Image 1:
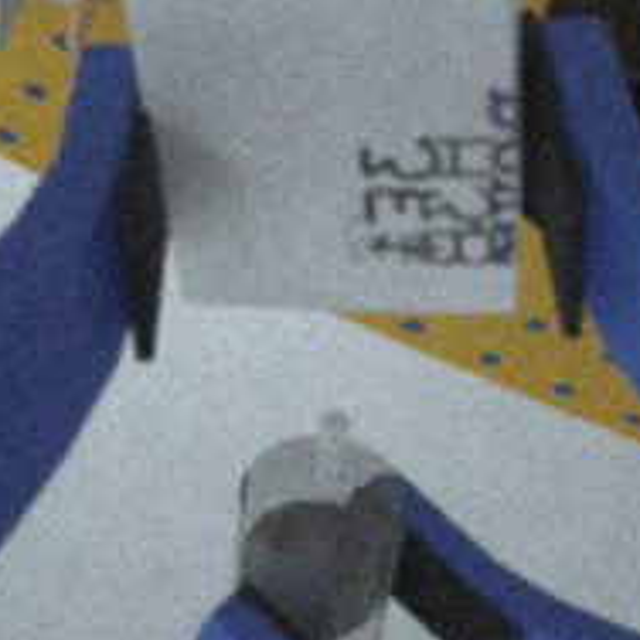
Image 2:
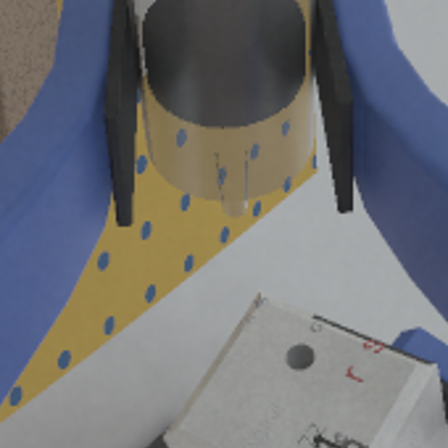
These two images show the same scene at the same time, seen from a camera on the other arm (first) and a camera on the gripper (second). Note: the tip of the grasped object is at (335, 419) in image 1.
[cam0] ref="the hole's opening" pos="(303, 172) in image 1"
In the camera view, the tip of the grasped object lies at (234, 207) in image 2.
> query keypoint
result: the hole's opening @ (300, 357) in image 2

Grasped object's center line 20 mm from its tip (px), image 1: (319, 529)
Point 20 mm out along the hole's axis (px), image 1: (321, 312)
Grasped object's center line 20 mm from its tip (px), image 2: (227, 99)
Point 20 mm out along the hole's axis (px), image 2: (275, 293)
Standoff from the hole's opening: 40.5 mm
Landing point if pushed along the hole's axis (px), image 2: (290, 351)
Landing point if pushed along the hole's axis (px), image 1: (302, 158)
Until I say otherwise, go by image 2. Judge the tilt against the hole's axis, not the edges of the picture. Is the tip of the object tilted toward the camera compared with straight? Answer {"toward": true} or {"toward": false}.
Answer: {"toward": true}
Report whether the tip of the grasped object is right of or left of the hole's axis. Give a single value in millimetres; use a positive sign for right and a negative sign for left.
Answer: -0.9
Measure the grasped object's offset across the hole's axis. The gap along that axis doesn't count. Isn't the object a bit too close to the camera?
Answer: No
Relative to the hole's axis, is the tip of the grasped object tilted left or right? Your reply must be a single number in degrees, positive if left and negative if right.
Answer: 10.2
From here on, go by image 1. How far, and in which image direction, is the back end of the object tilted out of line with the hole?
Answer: 9.6° to the left
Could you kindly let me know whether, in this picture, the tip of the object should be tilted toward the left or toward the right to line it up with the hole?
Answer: The tip should be tilted toward the left.
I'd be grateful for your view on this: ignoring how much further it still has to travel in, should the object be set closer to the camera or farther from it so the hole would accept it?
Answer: closer
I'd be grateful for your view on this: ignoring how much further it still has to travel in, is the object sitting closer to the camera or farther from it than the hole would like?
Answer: farther
